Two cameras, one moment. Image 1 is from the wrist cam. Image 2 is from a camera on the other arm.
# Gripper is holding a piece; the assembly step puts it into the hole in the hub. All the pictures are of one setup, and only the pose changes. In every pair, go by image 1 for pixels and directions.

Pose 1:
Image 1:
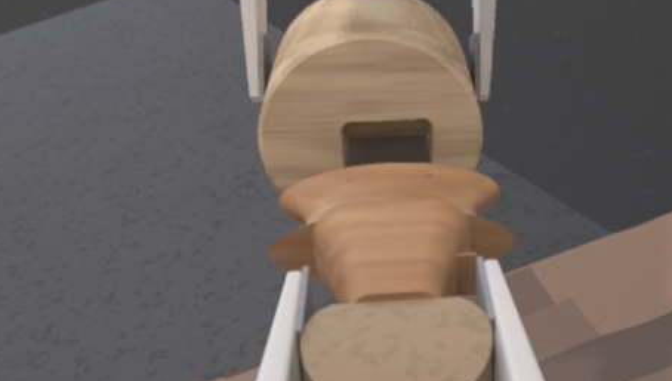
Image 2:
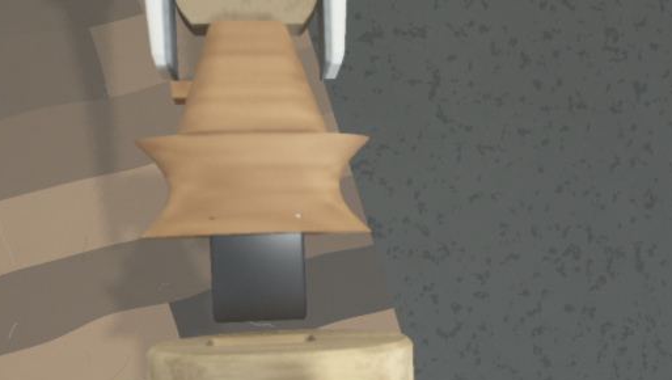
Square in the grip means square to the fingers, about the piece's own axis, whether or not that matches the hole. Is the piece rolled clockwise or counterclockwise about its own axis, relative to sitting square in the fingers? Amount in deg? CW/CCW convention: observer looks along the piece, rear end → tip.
0°
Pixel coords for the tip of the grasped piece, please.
(388, 161)
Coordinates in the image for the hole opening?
(388, 152)

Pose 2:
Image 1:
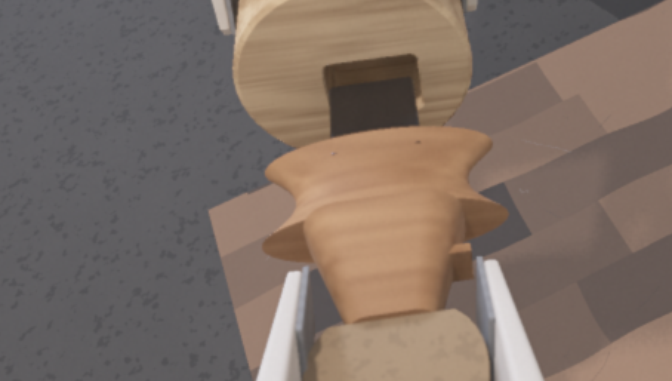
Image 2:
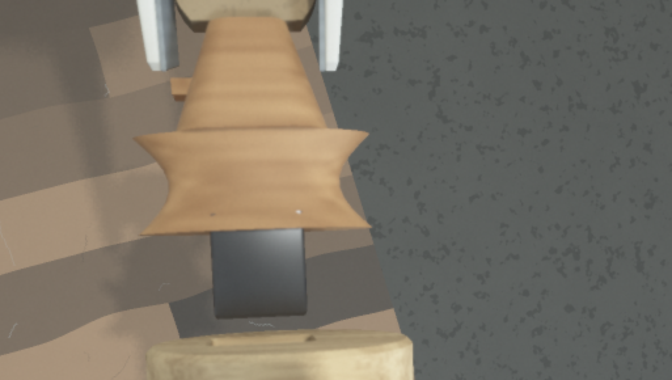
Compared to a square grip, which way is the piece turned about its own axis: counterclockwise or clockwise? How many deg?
counterclockwise, 6°
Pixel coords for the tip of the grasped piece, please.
(374, 103)
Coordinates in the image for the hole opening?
(374, 87)

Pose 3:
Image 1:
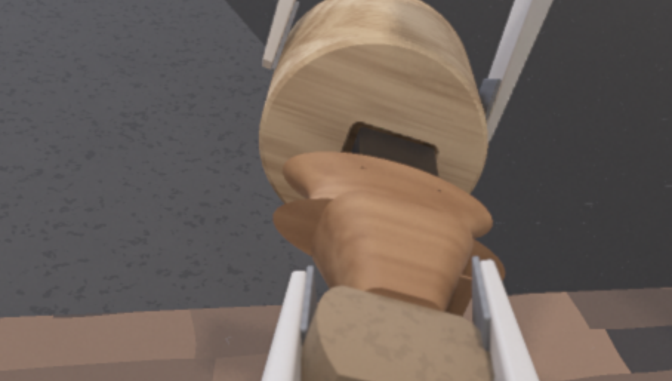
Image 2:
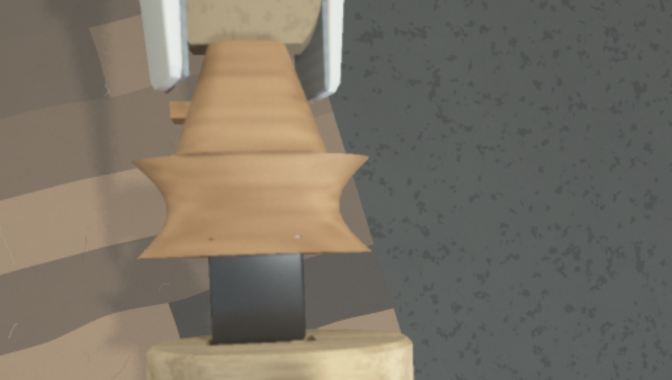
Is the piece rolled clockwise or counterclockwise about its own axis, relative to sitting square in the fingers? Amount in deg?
clockwise, 22°
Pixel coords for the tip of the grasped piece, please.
(388, 161)
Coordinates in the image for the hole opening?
(385, 164)

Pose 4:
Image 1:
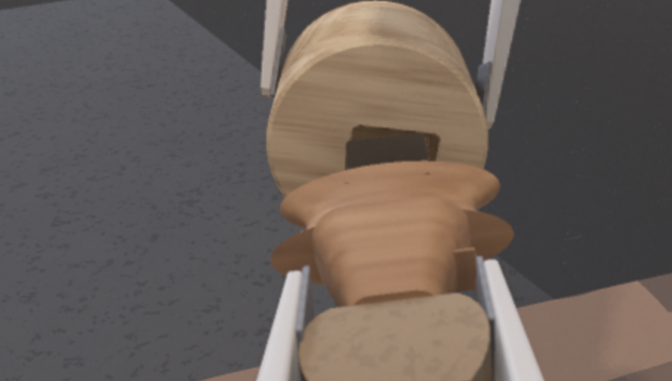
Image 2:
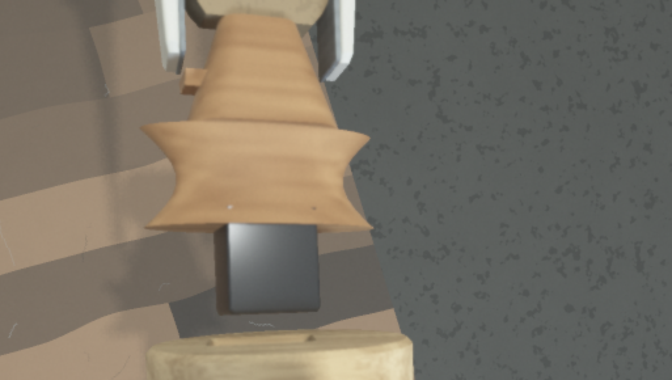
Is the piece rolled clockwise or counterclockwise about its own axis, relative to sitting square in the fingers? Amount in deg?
counterclockwise, 4°
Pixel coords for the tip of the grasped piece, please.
(388, 161)
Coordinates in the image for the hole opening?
(392, 161)

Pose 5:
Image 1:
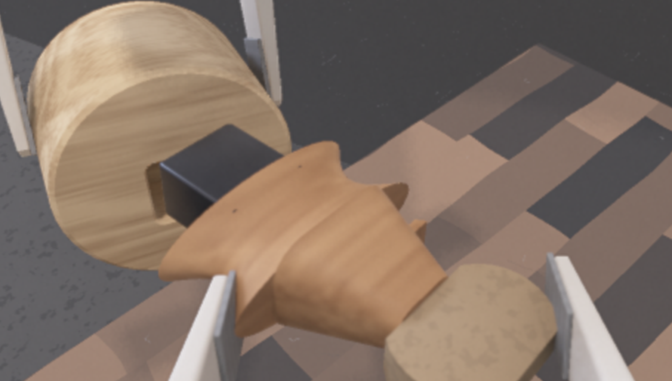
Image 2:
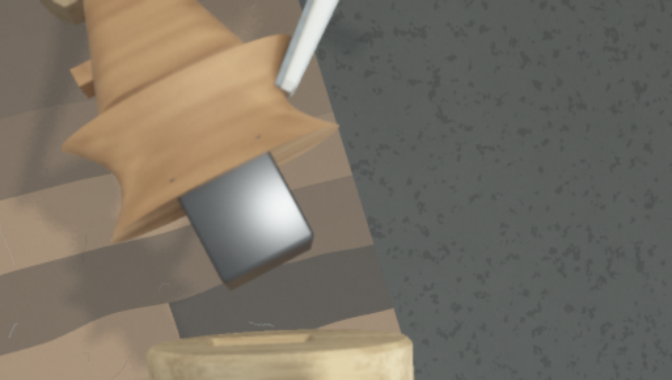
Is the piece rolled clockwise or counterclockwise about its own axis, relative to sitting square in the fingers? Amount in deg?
clockwise, 9°
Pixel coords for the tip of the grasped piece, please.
(197, 166)
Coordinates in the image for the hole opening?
(198, 183)

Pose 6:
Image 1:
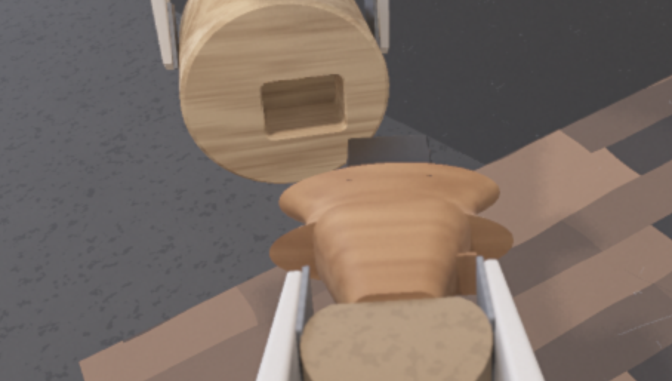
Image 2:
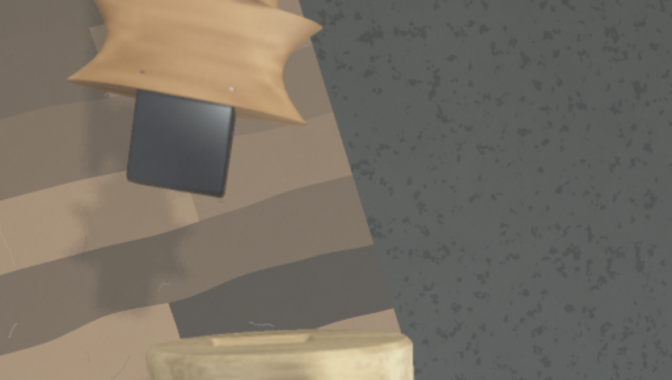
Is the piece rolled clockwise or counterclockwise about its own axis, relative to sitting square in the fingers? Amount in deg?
0°
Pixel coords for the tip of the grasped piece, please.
(388, 161)
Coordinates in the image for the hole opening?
(304, 107)
